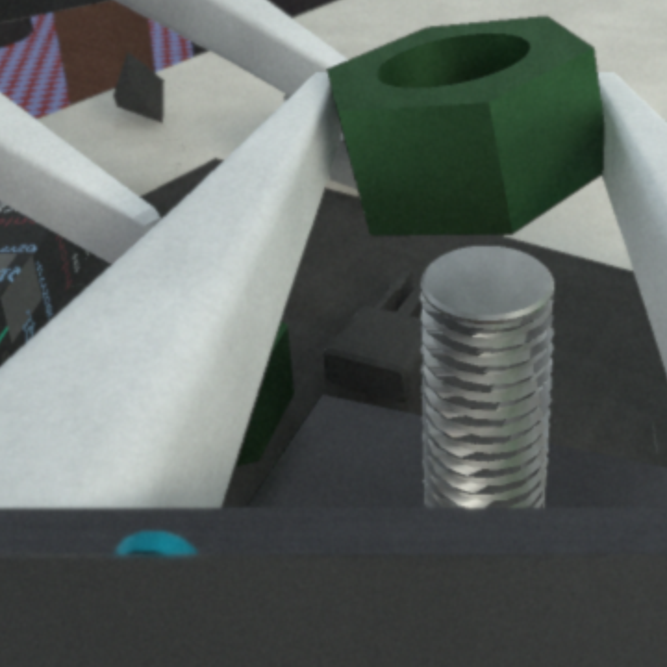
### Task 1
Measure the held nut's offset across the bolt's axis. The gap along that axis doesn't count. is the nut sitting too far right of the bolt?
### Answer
no
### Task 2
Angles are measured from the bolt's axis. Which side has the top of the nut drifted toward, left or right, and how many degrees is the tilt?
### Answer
Left, 10°
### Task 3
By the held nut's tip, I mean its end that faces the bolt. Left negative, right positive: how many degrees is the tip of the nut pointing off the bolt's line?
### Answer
10°
